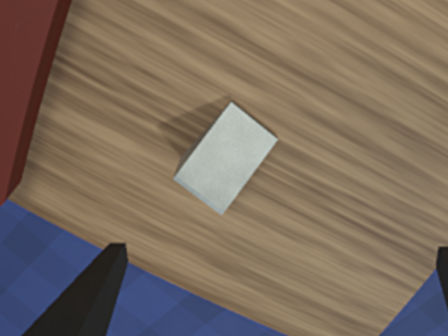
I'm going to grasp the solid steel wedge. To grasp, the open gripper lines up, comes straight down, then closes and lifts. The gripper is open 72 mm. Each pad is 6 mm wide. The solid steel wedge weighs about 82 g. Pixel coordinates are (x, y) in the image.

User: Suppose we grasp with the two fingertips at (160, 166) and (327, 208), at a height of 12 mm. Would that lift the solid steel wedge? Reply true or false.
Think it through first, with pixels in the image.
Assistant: Way in: clear.
The fingers overlap it by 8 mm from their tips.
Width at the pads: 26 mm
Once gripped, the pads press on it about 5° from head-on.
Weight: about 82 g
Center of mass: (220, 161), 9 mm horizontally from the middle of where it's gripped
The pads can hold that.
Answer: true
